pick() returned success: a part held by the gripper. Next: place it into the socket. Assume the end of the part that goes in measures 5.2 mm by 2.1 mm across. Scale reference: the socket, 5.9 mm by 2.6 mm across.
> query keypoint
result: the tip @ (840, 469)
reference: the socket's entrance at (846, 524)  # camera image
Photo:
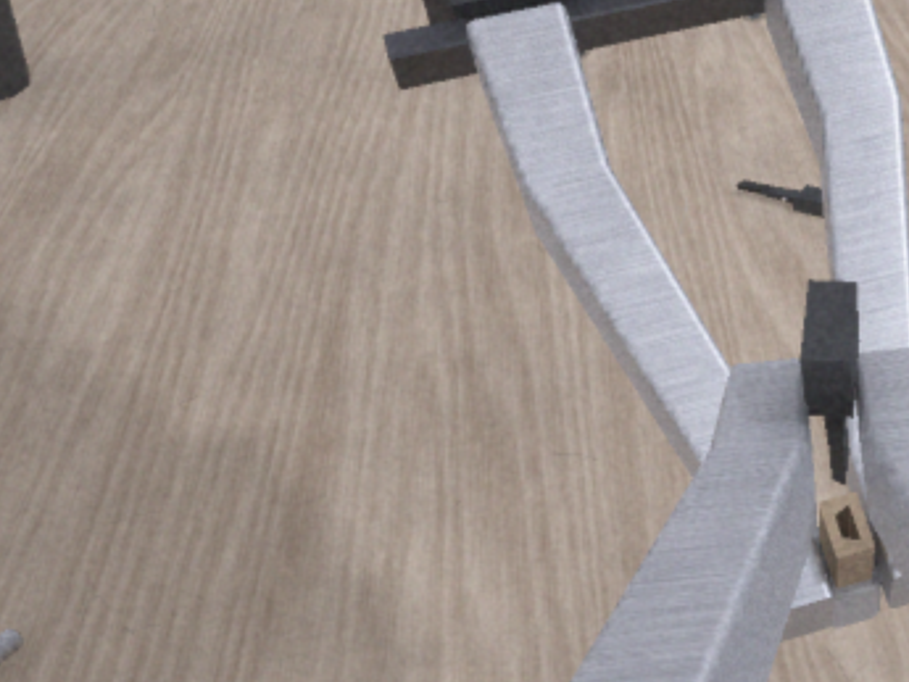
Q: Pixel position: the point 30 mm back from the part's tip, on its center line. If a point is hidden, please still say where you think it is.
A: (831, 356)
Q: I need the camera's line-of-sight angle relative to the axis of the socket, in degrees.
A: 24°
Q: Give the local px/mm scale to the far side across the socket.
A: 6.5
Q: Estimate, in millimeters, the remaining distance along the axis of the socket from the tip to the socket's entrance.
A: 10.1 mm
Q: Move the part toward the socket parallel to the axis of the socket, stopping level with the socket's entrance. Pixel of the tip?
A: (839, 501)
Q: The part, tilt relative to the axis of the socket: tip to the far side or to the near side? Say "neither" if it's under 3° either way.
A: neither
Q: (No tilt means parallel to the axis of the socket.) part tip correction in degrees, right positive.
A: -3
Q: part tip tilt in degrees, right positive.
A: 3
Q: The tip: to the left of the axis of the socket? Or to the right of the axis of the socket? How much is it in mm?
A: Left, 1.1 mm
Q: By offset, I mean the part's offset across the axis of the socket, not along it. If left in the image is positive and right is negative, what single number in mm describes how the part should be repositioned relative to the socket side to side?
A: -1.1 mm
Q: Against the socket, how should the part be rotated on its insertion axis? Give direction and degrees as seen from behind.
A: Anticlockwise 22°
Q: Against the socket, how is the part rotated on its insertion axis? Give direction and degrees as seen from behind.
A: Clockwise 22°
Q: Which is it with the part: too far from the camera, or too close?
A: Too far from the camera, 3.6 mm.
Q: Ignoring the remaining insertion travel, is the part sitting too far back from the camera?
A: Yes.
